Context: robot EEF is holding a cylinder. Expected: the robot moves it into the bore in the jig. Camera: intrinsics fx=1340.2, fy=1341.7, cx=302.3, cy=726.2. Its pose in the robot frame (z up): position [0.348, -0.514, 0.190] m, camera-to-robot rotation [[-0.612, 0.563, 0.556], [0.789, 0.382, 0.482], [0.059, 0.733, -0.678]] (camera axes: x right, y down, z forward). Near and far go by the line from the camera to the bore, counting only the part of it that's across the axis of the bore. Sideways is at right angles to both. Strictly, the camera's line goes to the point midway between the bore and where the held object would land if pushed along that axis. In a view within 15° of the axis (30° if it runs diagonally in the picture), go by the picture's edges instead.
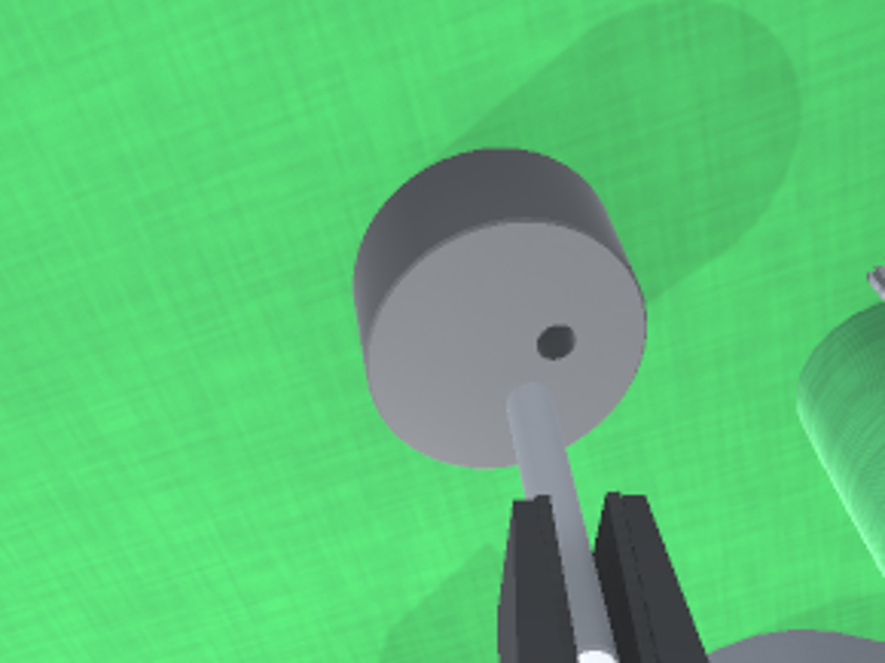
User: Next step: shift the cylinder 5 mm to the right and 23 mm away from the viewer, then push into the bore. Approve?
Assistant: No. Swing the cylinder's back end 2.3 deg to the right, pivoting on its tip. Then make that move, and push it straight in.

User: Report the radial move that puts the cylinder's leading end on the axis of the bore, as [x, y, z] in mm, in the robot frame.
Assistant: [6.5, 22.4, 0.0]

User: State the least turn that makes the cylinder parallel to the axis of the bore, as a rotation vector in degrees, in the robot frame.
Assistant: [-1, -2, 0]

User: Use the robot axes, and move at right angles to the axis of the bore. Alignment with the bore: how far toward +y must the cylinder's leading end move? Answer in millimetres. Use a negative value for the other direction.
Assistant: 22
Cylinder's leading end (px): (529, 400)
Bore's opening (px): (556, 342)
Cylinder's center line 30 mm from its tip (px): (570, 581)
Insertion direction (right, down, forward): [-0.06, -0.73, 0.68]
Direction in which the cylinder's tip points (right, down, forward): [-0.02, -0.75, 0.67]
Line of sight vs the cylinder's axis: 36.0 deg
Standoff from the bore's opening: 42 mm
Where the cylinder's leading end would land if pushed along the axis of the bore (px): (473, 219)
